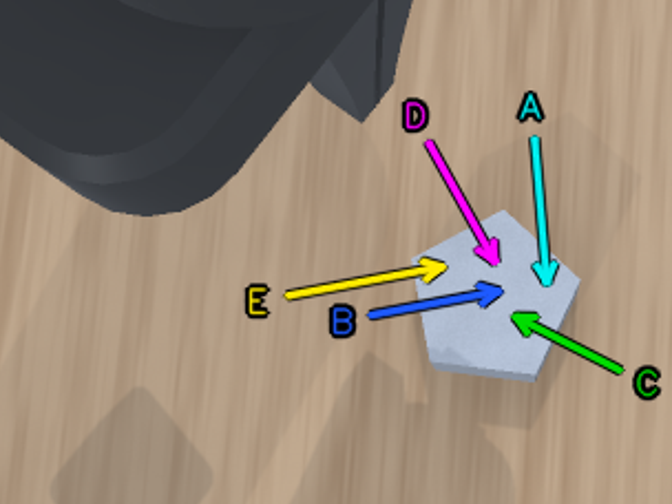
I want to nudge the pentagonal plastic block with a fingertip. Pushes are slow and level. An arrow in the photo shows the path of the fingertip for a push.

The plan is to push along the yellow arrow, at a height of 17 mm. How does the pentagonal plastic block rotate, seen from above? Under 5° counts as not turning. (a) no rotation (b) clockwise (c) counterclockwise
b

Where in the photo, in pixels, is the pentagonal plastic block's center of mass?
[493, 302]
